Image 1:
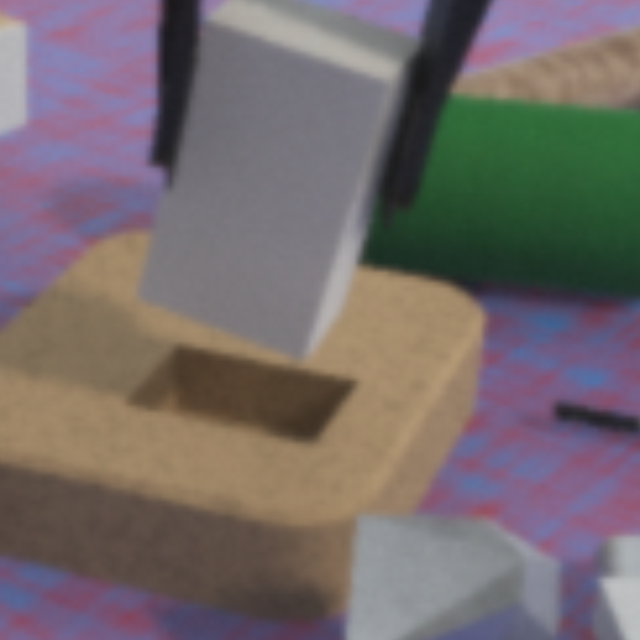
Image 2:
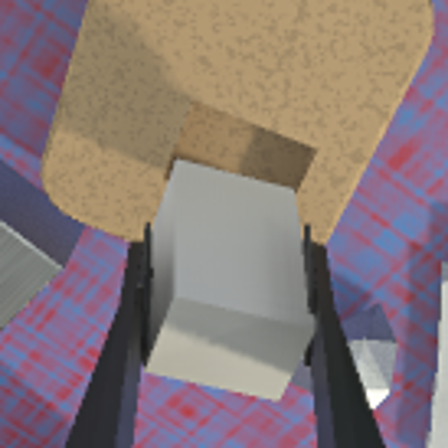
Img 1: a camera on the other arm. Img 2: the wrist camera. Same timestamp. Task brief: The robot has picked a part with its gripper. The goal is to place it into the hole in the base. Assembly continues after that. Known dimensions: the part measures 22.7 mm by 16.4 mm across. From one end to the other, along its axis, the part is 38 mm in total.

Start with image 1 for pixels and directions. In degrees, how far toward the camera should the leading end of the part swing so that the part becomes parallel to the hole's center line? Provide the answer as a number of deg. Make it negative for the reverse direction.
3

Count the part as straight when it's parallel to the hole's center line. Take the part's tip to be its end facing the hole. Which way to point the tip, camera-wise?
Toward the camera.

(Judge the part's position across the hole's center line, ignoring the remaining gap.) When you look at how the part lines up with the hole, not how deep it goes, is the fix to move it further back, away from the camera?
Yes

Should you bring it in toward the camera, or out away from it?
Out away from it

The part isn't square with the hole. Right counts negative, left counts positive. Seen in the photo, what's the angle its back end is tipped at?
-11°

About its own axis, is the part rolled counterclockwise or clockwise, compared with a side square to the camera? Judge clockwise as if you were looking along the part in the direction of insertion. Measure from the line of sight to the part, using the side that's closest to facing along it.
Clockwise

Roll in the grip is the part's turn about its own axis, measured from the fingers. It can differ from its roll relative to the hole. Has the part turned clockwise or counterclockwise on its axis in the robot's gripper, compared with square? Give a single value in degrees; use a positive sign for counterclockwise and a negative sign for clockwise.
-18
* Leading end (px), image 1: x=239, y=304
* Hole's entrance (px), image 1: x=242, y=392
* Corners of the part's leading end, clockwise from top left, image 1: x=180, y=250, x=341, y=310, x=304, y=362, x=135, y=298
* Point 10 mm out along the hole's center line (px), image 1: x=246, y=324
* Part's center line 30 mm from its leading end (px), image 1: x=299, y=90
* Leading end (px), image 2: x=221, y=209
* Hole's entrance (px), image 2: x=238, y=165
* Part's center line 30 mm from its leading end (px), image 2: x=227, y=316
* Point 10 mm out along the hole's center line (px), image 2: x=230, y=190
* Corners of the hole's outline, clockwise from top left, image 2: x=193, y=99, x=318, y=149, x=280, y=226, x=162, y=179
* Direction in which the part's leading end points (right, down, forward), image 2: [0.00, -0.57, 0.82]
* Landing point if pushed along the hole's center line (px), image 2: x=232, y=173
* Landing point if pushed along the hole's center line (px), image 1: x=234, y=399

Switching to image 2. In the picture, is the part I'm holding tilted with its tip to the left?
Yes

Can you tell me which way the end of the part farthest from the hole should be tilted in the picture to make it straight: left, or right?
Left
